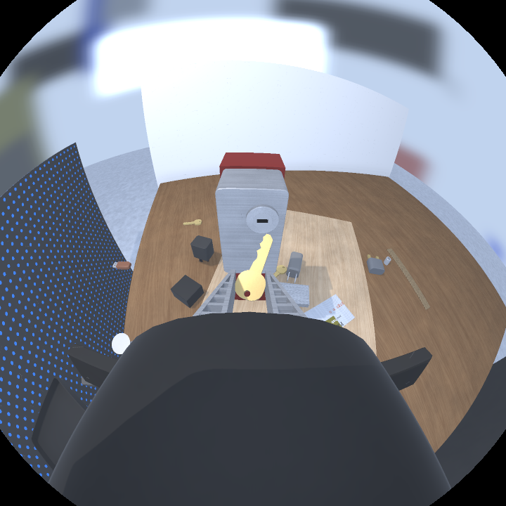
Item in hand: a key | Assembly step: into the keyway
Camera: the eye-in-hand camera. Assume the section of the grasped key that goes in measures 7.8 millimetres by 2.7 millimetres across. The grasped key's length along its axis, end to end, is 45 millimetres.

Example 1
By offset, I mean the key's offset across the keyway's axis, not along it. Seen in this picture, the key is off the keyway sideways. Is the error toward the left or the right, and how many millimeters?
Toward the right, 3.4 mm
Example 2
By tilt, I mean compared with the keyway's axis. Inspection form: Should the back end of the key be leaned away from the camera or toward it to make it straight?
The back end should be leaned 24° toward the camera.
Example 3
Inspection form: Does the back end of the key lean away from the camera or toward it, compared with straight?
The back end leans 24° away from the camera.
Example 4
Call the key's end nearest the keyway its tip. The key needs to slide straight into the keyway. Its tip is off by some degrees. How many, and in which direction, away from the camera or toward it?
24 degrees, toward the camera.
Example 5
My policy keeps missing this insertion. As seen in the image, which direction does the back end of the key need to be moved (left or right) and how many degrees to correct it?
Right, 22 degrees
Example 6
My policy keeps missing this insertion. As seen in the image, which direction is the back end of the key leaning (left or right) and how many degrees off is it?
Left, 22 degrees
